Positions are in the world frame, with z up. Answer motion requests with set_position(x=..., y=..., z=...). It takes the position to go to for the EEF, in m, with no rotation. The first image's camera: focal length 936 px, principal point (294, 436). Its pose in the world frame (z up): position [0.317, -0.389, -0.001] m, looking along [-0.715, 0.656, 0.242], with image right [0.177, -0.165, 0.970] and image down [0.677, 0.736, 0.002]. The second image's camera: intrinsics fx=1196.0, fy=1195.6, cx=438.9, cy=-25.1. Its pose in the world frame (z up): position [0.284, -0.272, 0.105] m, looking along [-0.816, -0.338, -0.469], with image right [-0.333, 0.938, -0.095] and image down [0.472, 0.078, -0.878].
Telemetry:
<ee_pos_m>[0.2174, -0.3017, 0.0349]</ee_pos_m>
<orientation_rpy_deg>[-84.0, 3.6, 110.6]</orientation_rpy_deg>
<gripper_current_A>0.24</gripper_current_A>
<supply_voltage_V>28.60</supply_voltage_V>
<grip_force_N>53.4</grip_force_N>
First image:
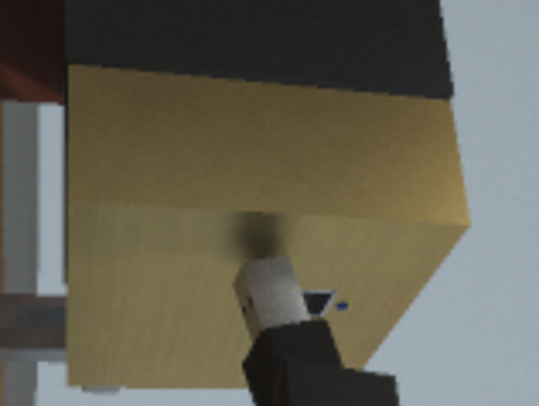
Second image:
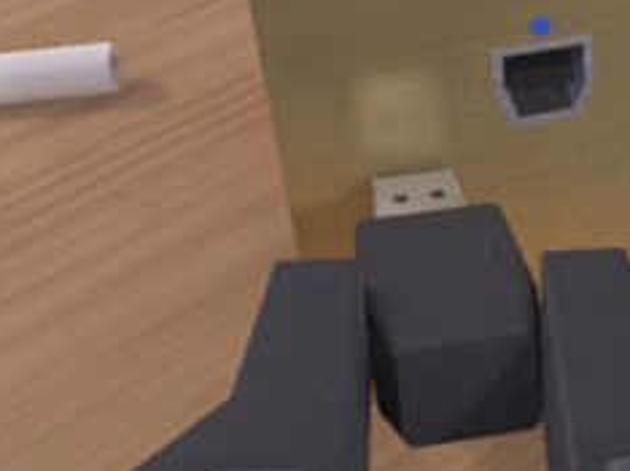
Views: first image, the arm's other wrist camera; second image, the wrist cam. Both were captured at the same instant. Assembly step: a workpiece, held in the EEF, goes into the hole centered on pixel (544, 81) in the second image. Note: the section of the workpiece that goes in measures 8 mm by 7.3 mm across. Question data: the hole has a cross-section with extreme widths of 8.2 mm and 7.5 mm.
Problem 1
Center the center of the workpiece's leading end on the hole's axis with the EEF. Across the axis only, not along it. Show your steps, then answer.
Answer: Now at [0.2174, -0.3017, 0.0349]
Move by [-0.0068, 0.0127, 0.0110]
x: 0.2174 - 0.0068 = 0.2106
y: -0.3017 + 0.0127 = -0.2890
z: 0.0349 + 0.0110 = 0.0459
So: set_position(x=0.2106, y=-0.2890, z=0.0459)
